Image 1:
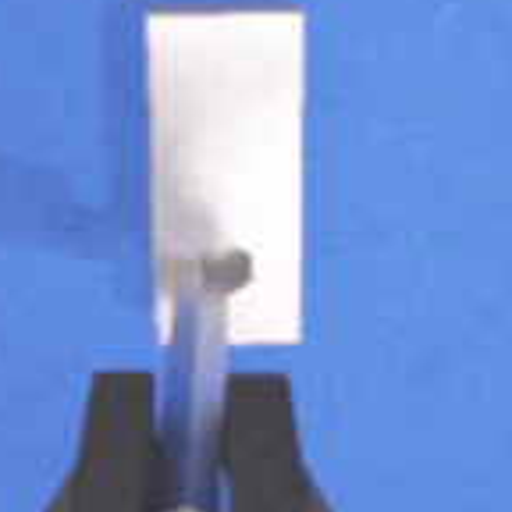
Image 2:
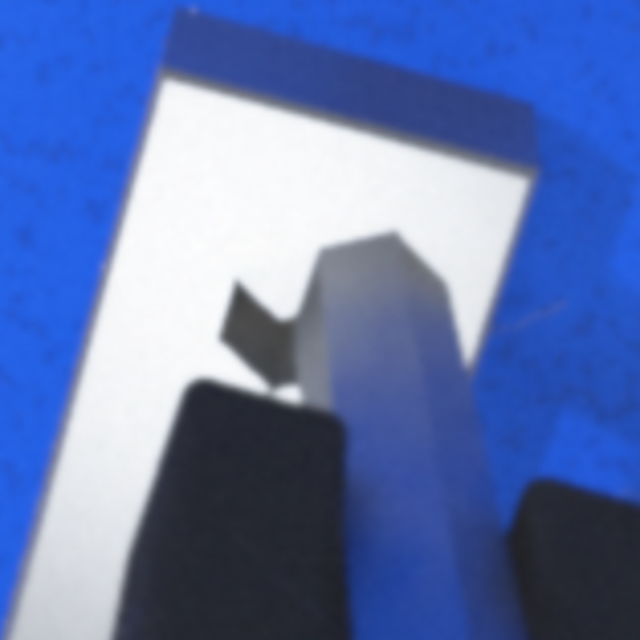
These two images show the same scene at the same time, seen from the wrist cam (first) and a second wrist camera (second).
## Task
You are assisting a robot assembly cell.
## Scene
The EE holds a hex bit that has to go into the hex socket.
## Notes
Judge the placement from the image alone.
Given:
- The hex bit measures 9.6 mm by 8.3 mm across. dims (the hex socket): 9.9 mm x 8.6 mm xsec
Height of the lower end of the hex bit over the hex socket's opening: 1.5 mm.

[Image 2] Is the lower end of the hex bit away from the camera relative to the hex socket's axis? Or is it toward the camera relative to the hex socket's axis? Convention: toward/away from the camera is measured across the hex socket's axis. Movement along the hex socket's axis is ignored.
toward
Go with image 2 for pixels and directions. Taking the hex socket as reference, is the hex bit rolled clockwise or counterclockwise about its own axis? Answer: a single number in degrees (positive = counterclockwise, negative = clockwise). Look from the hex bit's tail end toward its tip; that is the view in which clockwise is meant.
-2
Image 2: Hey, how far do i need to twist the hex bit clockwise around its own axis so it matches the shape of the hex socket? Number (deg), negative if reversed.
-2
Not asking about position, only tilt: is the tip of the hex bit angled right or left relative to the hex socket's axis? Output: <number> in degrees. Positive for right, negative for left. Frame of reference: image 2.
-3
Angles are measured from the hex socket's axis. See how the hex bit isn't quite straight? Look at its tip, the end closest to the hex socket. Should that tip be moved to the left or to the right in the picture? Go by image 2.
Right
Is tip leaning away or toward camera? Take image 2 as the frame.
away
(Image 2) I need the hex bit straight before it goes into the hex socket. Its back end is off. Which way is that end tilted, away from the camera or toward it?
Toward the camera.
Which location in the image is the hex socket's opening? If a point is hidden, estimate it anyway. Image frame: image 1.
[226, 269]
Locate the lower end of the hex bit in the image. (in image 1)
[202, 293]
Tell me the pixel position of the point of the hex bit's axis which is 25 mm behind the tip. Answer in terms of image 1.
[196, 374]
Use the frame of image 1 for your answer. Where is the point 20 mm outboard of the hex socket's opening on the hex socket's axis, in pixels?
[229, 317]
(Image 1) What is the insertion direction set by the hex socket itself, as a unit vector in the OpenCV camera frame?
[0.00, -0.33, 0.94]
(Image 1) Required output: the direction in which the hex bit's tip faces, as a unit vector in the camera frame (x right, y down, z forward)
[0.04, -0.42, 0.91]
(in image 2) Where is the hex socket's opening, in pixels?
[292, 322]
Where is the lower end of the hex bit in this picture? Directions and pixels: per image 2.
[371, 298]
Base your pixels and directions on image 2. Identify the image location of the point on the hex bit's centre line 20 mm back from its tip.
[387, 414]
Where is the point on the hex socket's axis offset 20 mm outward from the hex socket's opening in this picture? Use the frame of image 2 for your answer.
[277, 467]
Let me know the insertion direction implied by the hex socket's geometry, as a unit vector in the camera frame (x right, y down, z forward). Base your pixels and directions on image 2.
[0.00, -0.33, 0.94]
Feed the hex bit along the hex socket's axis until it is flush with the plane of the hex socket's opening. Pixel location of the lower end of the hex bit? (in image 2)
[371, 288]
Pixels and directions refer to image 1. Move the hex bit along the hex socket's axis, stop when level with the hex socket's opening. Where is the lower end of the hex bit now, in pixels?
[202, 289]
